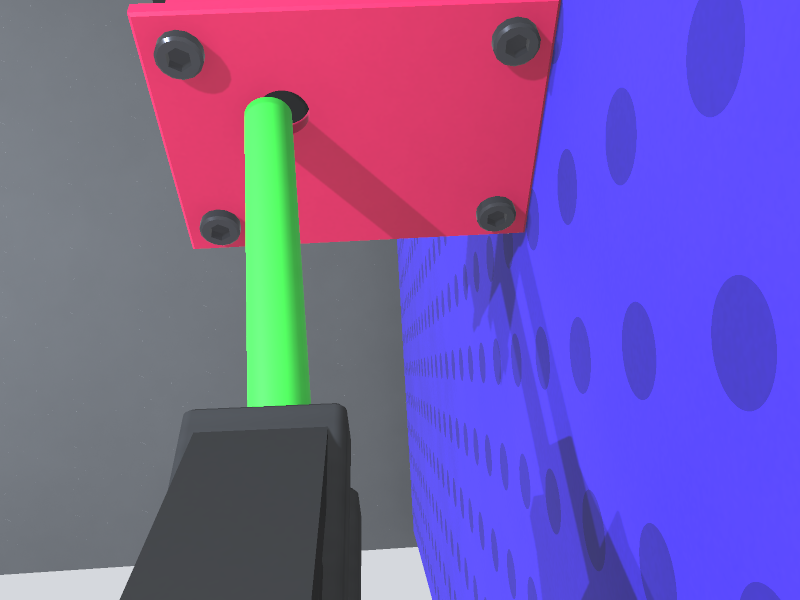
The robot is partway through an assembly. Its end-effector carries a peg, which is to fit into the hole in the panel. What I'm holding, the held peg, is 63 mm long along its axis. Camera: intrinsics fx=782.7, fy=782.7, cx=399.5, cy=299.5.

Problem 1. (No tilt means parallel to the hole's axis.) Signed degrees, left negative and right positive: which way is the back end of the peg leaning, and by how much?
+4°
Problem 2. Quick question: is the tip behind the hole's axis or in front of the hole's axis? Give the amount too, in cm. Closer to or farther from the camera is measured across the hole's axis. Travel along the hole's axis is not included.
Behind, 0.04 cm
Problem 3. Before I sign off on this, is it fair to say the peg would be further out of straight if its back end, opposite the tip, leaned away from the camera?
Yes
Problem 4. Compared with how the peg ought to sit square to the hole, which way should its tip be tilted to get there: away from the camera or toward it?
Away from the camera
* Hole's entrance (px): (283, 113)
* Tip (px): (268, 116)
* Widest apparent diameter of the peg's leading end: 48 px
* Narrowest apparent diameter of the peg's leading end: 37 px
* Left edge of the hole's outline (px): (256, 110)
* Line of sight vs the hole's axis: 35 deg
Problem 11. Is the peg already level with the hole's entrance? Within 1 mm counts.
Yes
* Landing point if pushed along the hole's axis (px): (268, 114)
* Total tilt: 6 deg
